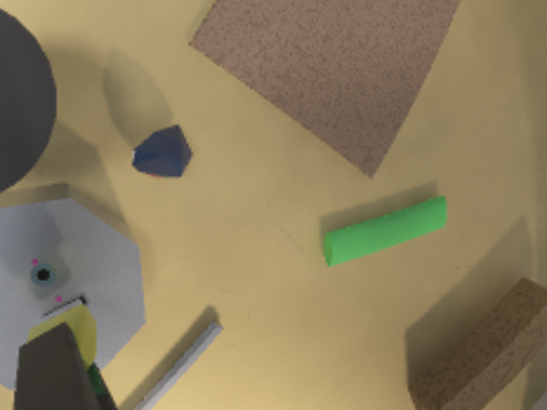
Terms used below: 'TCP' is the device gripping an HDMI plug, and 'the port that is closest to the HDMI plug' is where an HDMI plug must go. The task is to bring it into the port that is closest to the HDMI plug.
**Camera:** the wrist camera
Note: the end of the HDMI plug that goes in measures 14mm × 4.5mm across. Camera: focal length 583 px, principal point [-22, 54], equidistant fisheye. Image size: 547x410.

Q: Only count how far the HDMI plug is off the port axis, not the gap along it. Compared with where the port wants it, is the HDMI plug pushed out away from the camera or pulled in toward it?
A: Pulled in
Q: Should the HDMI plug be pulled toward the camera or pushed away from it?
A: pushed
